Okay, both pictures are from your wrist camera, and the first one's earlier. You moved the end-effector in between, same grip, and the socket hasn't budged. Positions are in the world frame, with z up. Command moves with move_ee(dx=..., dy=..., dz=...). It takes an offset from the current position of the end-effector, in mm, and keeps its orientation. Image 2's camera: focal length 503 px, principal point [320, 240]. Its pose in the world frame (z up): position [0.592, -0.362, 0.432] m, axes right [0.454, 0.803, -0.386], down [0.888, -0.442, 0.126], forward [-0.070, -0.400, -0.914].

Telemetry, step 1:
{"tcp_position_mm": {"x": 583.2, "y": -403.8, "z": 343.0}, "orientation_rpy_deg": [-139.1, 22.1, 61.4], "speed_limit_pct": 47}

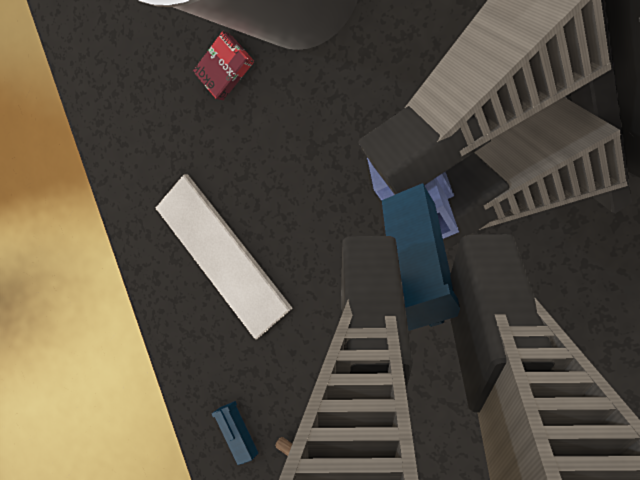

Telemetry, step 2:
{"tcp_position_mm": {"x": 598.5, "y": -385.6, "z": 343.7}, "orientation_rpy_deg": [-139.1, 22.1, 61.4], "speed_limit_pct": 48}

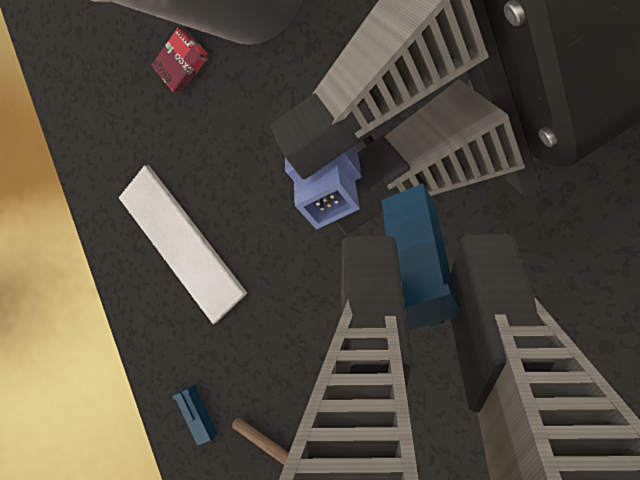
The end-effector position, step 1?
{"x": 583.2, "y": -403.8, "z": 343.0}
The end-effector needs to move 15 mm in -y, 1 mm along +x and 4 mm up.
move_ee(dx=1.0, dy=-15.0, dz=4.0)
